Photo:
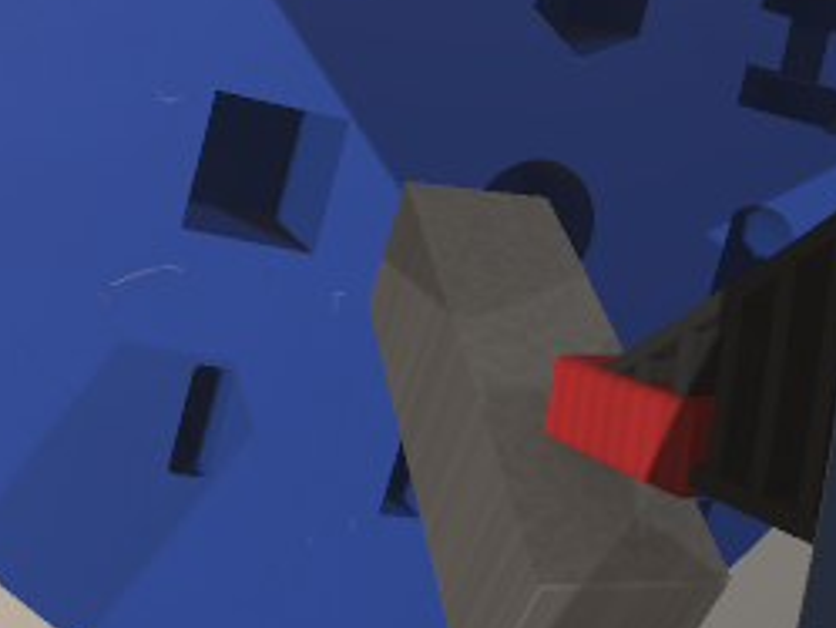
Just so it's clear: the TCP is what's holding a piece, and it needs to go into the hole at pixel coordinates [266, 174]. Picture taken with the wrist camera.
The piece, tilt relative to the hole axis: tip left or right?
Right

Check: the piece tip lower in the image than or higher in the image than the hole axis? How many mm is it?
Lower, 3.1 mm

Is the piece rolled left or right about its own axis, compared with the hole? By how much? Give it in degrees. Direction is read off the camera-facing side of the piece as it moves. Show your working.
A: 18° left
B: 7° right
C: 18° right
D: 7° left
Across its tip, its midline runs from [385, 242] to [524, 256]
Matched to the hole, that would run from [388, 235] to [521, 263]
So it's rolled about 7° left
So: D

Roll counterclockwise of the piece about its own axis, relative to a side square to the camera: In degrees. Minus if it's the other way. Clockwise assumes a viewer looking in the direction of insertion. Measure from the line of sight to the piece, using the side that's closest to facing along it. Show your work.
Across its tip, its midline runs from [385, 242] to [524, 256]
Square to the camera, that would run from [387, 275] to [525, 223]
So it's rolled about 32° clockwise
So: -32

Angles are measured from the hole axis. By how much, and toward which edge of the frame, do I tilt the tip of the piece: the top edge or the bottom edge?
20° toward the bottom edge

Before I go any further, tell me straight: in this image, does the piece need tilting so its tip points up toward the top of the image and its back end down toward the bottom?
No
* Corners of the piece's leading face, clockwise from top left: [405, 179], [546, 196], [502, 313], [367, 301]
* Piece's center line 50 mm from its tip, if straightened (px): [703, 411]
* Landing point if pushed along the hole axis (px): [367, 190]
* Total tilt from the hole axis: 22°
